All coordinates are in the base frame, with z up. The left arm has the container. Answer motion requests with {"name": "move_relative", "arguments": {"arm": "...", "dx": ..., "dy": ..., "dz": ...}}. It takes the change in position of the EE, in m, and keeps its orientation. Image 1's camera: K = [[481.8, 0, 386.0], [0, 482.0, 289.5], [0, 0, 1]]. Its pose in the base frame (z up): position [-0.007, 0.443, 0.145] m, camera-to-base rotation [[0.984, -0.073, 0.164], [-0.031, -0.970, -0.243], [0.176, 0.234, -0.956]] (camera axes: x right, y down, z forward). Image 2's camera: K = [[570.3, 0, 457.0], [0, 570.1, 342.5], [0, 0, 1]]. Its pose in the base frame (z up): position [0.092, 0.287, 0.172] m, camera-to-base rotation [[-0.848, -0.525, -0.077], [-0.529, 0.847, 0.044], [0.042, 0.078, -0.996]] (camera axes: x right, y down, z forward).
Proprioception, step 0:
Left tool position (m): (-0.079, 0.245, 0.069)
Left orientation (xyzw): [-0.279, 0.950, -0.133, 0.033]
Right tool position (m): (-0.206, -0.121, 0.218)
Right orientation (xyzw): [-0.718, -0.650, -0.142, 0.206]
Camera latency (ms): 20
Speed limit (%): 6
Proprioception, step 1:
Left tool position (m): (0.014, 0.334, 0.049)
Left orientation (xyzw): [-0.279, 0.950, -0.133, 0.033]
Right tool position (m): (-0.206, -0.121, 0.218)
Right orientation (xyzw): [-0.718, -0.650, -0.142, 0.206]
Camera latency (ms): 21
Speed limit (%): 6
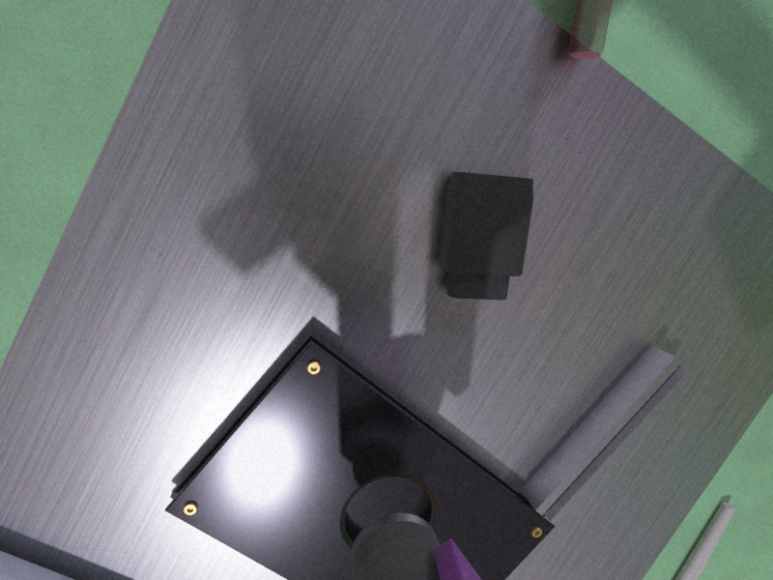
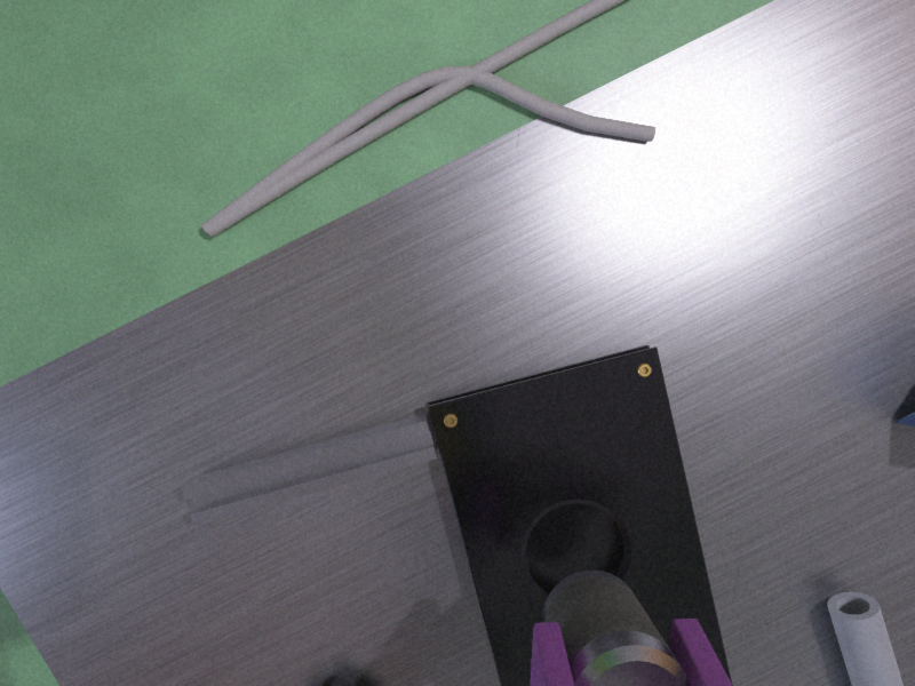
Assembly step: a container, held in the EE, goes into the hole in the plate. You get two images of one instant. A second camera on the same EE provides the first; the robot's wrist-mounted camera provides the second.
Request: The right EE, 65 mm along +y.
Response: {"name": "move_relative", "arguments": {"arm": "right", "dx": 0.000, "dy": 0.065, "dz": 0.000}}
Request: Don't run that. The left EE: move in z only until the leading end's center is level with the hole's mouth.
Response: {"name": "move_relative", "arguments": {"arm": "left", "dx": 0.000, "dy": 0.000, "dz": -0.020}}
